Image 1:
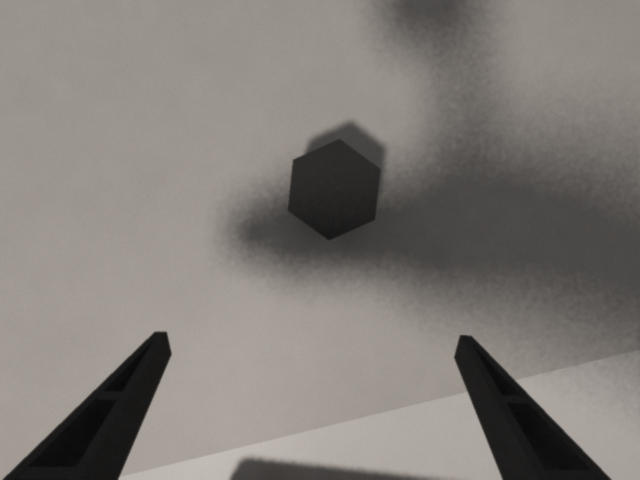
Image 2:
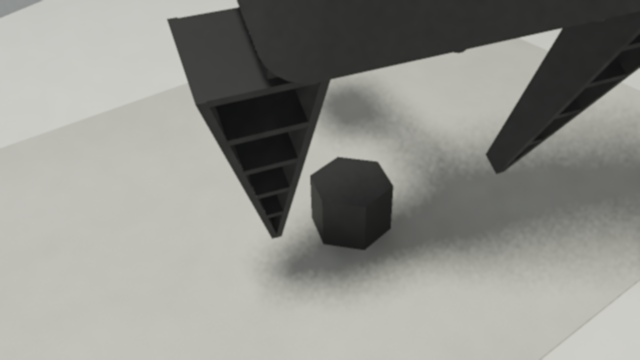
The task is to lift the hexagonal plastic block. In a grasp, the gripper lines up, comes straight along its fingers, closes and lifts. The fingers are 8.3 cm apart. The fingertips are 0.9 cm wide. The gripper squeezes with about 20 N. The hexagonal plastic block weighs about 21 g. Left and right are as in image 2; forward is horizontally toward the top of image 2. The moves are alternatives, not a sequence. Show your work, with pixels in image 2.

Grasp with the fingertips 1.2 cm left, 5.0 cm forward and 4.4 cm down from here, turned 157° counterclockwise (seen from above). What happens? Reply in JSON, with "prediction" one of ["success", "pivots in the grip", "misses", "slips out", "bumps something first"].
Open fingertips: (259, 198) and (441, 197)
Their height above the table: 1.2 cm
Way in: clear.
The fingers overlap it by 1.6 cm from their tips.
Width at the pads: 3.5 cm
Once gripped, the pads press on it about 10° from head-on.
Weight: about 21 g
Center of mass: (350, 202)
The pads can hold that.
Answer: {"prediction": "success"}

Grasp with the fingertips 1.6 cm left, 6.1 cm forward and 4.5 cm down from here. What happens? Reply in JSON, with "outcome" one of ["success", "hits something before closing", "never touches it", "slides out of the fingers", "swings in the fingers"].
Open fingertips: (256, 207) and (418, 163)
Their height above the table: 1.1 cm
Way in: clear.
The fingers overlap it by 1.7 cm from their tips.
Width at the pads: 3.2 cm
Once gripped, the pads press on it head-on.
Weight: about 21 g
Center of mass: (350, 202)
The pads can hold that.
Answer: {"outcome": "success"}

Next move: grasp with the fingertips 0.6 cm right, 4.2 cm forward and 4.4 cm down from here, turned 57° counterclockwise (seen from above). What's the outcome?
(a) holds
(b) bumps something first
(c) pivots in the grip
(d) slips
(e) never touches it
Open fingertips: (379, 276) and (400, 154)
Their height above the table: 1.2 cm
Way in: clear.
The fingers overlap it by 1.0 cm from their tips.
They meet a corner or a slope.
That's too steep for friction to hold.
Answer: d

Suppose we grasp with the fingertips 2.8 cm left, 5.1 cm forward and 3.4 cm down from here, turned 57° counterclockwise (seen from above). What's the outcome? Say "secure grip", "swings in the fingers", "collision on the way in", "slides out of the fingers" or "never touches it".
Open fingertips: (291, 244) and (330, 129)
Their height above the table: 2.2 cm
Way in: clear.
The fingers overlap it by 0.5 cm from their tips.
They meet a corner or a slope.
That's too steep for friction to hold.
Answer: slides out of the fingers

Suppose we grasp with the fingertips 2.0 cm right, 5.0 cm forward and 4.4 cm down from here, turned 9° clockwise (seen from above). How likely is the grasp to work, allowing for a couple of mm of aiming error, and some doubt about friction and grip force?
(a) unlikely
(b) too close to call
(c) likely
Open fingertips: (332, 210) and (505, 181)
Their height above the table: 1.3 cm
Way in: a finger hits the hexagonal plastic block at (337, 203).
Answer: a
